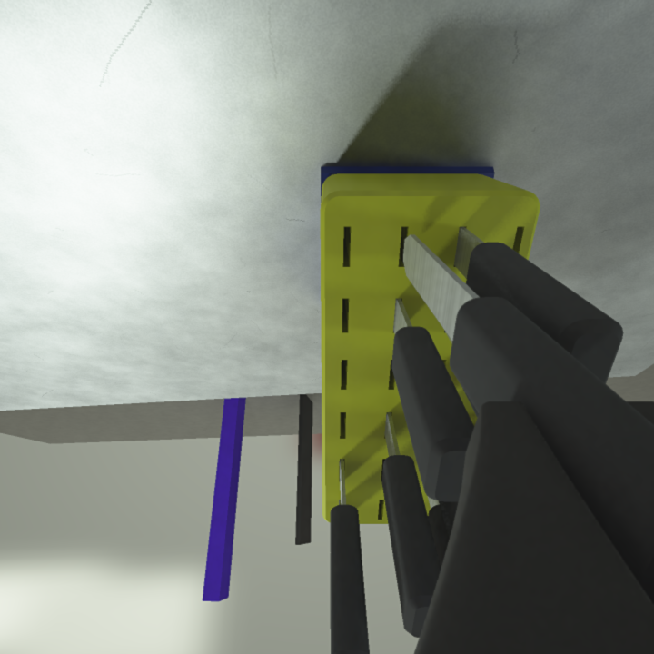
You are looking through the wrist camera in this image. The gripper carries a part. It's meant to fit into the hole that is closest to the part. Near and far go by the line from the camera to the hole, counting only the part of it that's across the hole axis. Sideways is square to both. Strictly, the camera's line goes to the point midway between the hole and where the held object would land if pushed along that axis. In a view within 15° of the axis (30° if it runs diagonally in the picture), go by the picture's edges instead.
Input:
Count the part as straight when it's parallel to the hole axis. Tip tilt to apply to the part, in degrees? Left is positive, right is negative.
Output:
-3°

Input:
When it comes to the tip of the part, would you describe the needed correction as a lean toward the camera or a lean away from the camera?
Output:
Away
